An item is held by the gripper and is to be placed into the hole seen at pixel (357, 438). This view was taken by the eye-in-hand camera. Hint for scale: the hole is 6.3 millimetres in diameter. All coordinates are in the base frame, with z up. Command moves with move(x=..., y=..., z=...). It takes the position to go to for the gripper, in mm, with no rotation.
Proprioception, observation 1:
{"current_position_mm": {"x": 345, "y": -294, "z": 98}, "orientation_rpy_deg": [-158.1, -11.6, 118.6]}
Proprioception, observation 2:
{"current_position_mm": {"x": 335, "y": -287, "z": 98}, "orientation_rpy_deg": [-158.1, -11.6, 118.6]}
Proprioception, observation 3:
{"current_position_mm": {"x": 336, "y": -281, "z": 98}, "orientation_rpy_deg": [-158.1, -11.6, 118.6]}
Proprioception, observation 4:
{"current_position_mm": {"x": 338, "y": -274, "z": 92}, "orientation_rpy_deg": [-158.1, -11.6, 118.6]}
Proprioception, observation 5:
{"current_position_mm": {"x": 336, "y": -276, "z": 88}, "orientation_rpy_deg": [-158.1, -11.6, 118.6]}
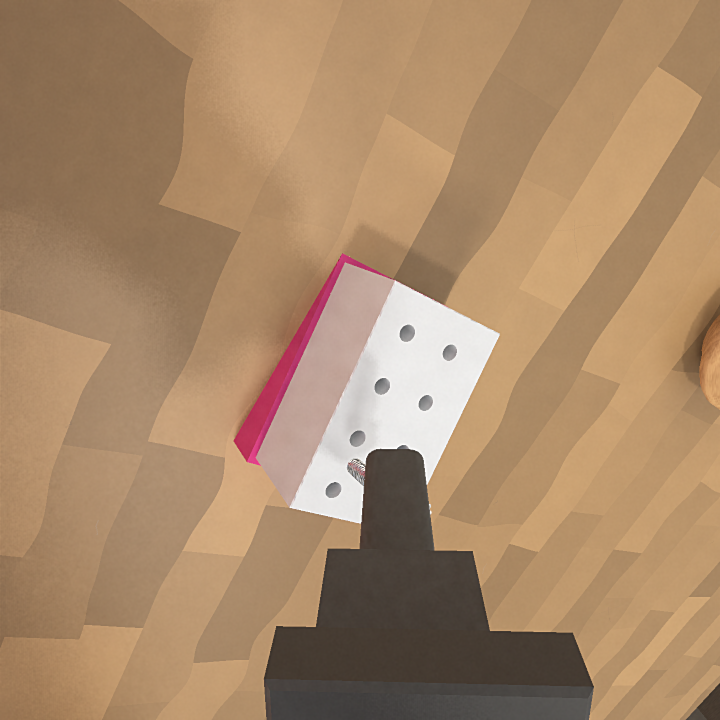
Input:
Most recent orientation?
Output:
[-158.1, -11.6, 118.6]
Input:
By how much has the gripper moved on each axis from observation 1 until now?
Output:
{"x": -9, "y": 18, "z": -10}
